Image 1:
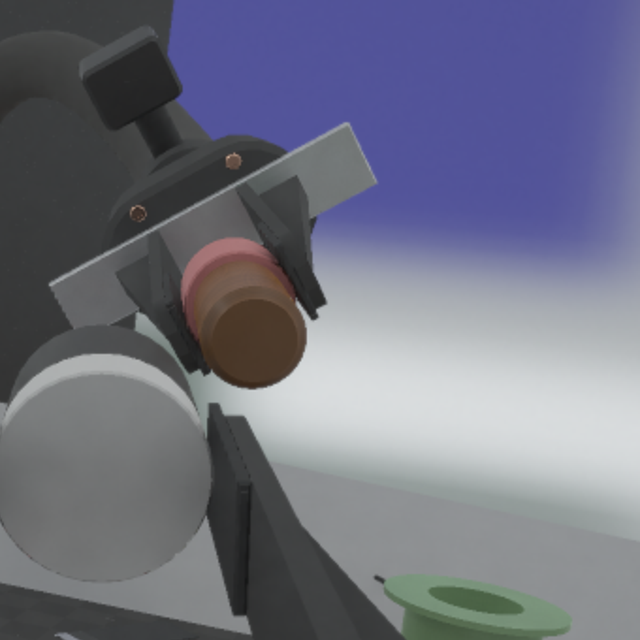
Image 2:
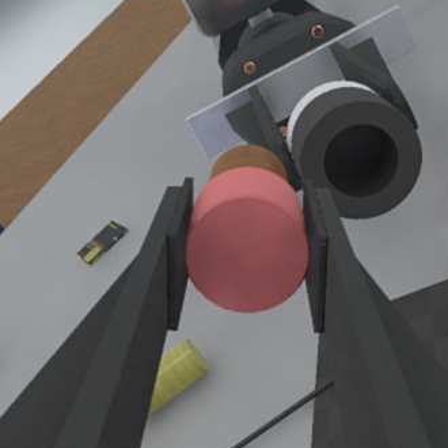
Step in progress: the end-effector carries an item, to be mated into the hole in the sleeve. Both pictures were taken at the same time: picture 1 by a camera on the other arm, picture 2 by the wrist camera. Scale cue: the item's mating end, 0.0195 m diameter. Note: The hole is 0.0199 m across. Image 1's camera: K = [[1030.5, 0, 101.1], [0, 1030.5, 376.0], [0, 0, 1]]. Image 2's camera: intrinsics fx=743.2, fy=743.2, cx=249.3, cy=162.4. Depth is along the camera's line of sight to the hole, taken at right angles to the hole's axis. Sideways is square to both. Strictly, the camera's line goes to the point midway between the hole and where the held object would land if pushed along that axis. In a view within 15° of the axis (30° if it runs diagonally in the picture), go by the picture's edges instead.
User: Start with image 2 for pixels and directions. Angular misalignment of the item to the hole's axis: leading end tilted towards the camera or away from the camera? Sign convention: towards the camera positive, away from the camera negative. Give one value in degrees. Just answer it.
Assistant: -1
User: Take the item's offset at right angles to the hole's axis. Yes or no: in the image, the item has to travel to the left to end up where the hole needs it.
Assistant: No
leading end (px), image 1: [254, 341]
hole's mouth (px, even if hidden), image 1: [101, 415]
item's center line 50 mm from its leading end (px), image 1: [232, 289]
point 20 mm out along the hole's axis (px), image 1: [101, 386]
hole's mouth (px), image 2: [361, 161]
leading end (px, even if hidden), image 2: [248, 180]
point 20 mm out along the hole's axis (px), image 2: [377, 182]
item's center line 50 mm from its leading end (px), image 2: [247, 253]
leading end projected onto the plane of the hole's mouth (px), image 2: [247, 172]
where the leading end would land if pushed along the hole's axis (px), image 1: [261, 350]
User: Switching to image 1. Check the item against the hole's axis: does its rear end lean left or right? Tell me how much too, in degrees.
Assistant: right, 3 degrees
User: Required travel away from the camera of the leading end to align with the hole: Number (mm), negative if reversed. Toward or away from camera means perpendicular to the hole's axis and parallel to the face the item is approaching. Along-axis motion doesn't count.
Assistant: +3.0
